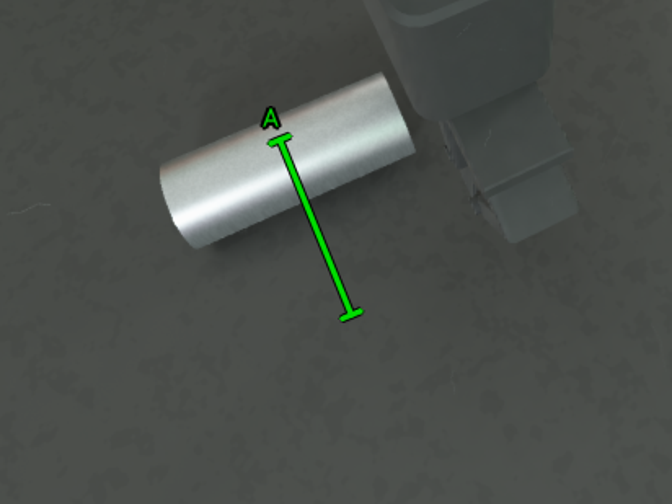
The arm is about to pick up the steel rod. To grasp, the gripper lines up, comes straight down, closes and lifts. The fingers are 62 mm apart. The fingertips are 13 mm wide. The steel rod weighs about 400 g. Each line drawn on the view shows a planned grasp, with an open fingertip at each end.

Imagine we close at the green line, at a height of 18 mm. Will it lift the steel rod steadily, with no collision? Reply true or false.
false
